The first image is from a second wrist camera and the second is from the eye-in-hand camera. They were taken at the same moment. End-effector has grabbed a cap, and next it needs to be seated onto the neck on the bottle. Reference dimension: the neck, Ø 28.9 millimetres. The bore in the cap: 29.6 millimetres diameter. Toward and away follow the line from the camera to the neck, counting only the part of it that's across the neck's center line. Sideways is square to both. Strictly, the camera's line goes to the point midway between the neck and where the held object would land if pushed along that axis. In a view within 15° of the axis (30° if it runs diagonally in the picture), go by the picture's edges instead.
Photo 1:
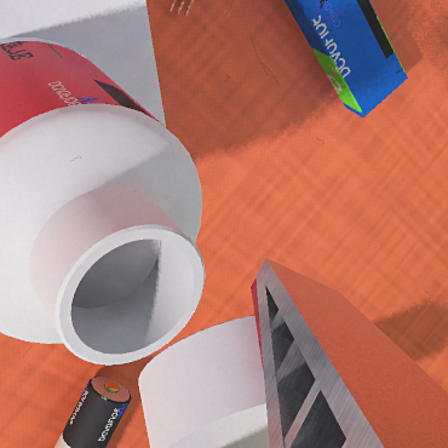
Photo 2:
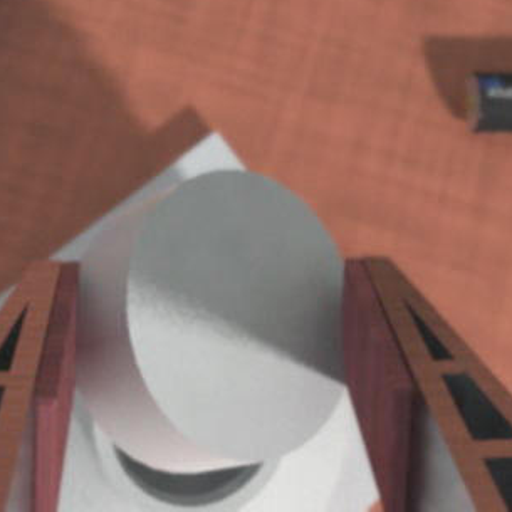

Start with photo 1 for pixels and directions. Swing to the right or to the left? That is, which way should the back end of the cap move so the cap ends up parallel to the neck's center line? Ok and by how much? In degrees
Right, 23 degrees
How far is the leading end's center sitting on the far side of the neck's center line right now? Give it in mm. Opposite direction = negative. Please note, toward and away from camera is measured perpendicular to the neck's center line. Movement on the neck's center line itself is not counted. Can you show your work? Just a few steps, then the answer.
Leading end at (234, 356), neck at (135, 297)
Gap along the axis ≈ 20.4 mm
Pushed straight on, it lands at (185, 296)
Its miss has a component of 31.1 px further from the camera
Scale that way ≈ 4.11 px/mm
Offset = 31.1 / 4.11 = 7.6 mm
Answer: 7.6
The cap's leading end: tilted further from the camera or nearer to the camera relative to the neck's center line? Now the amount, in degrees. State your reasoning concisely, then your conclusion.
If it were straight, the cap would be seen about 46° from end-on
It's seen about 70° from end-on
Its back end leans 70 - 46 = 24° further from the camera, so its leading end points nearer to the camera
Answer: Nearer, 24 degrees
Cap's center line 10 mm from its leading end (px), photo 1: (249, 413)
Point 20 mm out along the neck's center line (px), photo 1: (179, 358)
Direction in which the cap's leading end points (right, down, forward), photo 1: [-0.30, -0.77, 0.57]
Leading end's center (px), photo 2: (183, 327)
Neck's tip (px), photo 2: (194, 412)
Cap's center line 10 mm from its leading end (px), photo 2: (228, 313)
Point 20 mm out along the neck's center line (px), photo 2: (200, 415)
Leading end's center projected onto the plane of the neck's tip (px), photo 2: (179, 334)
